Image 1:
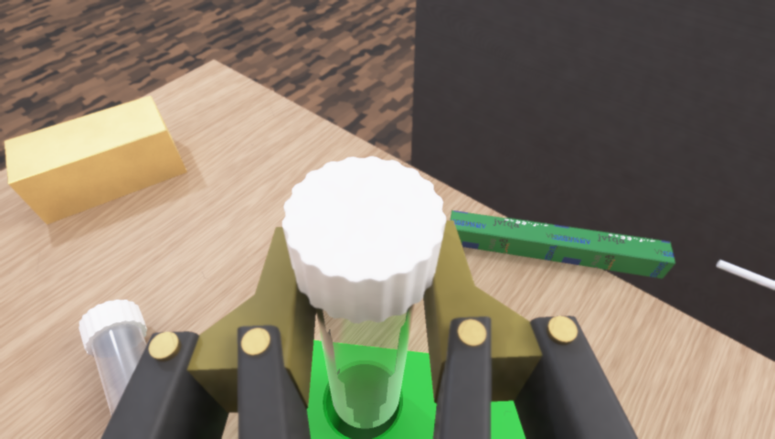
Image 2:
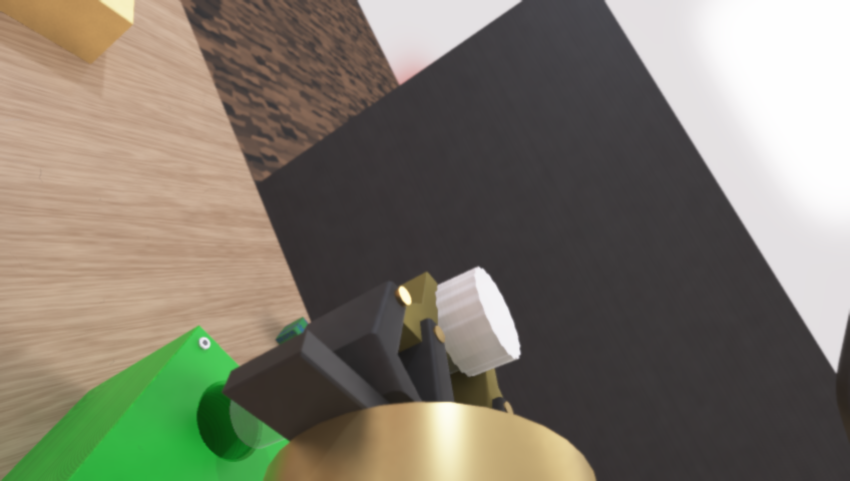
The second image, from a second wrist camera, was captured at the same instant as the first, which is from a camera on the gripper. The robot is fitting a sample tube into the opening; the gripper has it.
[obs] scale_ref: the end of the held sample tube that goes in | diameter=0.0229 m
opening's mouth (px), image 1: [363, 399]
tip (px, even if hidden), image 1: [365, 393]
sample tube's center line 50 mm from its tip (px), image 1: [365, 326]
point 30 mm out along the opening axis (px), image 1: [357, 366]
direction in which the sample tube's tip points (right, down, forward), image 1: [-0.03, 0.64, 0.77]
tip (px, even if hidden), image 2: [253, 415]
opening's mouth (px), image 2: [231, 419]
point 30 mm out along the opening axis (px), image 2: [294, 388]
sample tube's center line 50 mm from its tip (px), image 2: [371, 365]
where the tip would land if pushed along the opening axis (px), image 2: [233, 425]
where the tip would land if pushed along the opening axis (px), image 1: [367, 402]

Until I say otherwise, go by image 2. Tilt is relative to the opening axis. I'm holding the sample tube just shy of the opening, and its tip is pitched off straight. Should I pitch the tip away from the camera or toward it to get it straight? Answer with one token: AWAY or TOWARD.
AWAY

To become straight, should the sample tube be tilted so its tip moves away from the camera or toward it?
It should be tilted so its tip moves away from the camera.

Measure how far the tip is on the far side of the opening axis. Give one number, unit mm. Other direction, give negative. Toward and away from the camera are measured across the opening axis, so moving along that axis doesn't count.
0

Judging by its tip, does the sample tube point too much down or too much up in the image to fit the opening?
up

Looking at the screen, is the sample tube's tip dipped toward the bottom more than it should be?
No
